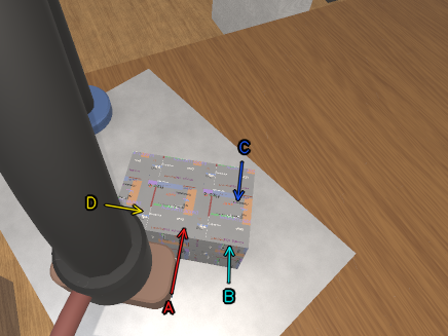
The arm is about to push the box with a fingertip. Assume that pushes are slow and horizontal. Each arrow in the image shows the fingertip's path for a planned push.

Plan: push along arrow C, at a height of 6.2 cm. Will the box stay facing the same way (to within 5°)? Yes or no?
No
